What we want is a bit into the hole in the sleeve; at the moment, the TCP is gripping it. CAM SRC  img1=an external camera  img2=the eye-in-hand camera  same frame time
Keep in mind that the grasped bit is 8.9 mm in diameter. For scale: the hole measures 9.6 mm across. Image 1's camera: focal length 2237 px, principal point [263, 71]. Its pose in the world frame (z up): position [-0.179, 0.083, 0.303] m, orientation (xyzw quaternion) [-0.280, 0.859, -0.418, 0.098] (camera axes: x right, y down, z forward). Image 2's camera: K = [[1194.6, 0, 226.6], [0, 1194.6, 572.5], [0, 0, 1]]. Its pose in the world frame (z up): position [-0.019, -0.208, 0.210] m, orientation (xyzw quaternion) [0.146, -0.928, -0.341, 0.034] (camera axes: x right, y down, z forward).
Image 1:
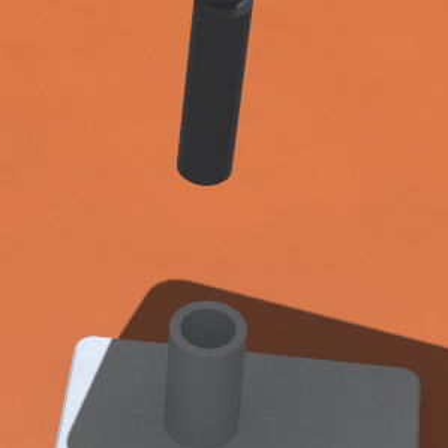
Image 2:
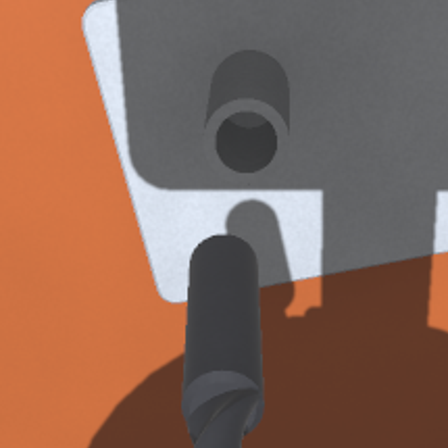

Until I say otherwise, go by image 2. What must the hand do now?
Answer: Swing the bit's rear end 2 deg left, pivoting on its leading end. Shift the bit 2 mm right and 2 mm to the near side. Then guide it straight in.
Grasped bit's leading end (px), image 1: [203, 170]
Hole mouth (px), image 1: [208, 328]
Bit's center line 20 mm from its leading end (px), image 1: [214, 75]
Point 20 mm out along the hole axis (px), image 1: [214, 243]
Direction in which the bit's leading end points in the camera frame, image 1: [-0.10, 0.76, 0.64]
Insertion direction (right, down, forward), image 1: [-0.07, 0.77, 0.63]
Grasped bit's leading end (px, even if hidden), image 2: [223, 263]
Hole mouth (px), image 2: [246, 142]
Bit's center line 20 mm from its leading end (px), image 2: [223, 339]
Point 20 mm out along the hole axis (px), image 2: [242, 195]
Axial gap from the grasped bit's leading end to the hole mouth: 37 mm
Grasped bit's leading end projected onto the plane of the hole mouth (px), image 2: [233, 156]
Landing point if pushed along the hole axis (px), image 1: [193, 333]
